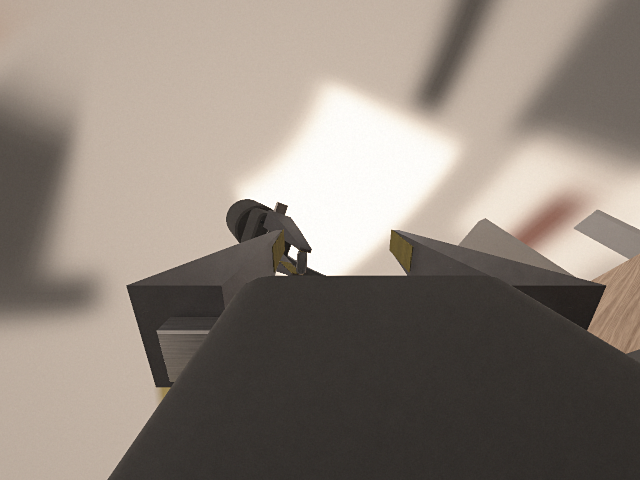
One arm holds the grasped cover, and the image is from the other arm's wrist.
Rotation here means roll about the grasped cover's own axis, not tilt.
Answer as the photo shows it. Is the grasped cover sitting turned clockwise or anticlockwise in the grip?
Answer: anticlockwise

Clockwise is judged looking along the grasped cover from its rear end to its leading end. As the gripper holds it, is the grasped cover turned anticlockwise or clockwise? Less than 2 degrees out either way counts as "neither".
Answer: clockwise

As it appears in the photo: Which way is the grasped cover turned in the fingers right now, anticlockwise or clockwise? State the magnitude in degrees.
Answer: anticlockwise, 15 degrees

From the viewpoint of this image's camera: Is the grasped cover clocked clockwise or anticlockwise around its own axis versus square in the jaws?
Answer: anticlockwise
